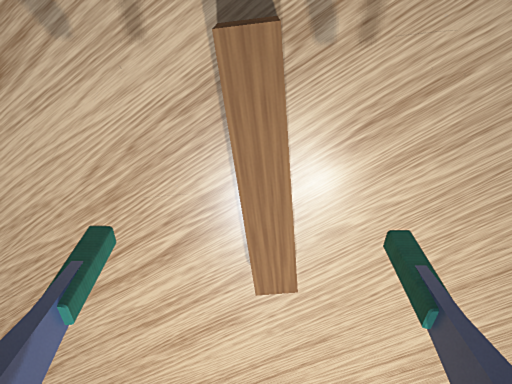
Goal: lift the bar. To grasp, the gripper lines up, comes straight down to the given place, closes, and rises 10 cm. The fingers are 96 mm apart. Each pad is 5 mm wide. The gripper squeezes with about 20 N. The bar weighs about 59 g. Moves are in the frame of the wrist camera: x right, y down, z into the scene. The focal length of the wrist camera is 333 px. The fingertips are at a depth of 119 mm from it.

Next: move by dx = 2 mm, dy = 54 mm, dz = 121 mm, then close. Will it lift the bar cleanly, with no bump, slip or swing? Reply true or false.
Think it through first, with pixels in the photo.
Open fingertips: [189, 287] and [323, 289]
Their height above the table: 6 mm
Way in: clear.
Between the pads: nothing. They close 9 mm to the side of it.
Answer: false
